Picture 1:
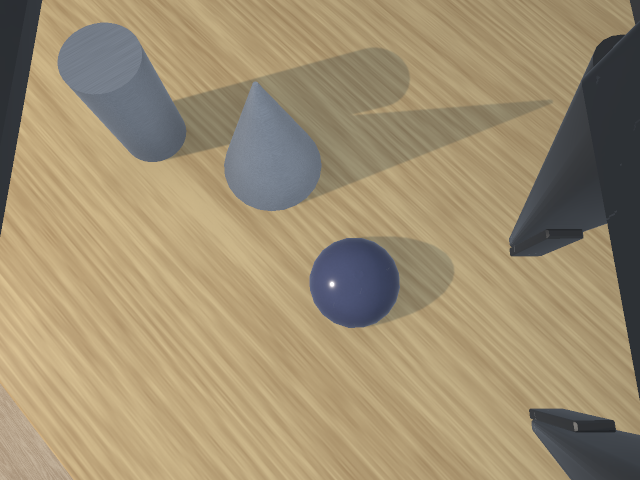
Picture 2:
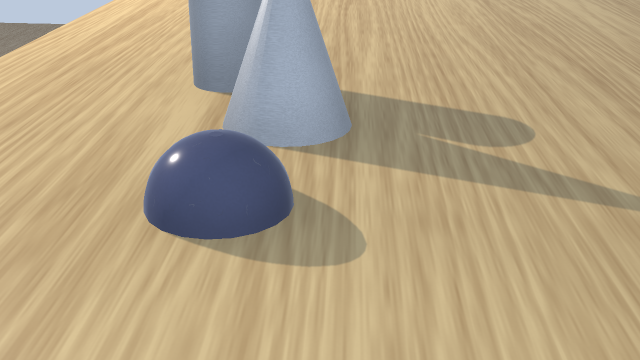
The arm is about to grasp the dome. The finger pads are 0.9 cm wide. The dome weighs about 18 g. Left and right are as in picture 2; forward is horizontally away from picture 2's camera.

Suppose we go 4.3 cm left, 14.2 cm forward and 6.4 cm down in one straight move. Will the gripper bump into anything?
No.
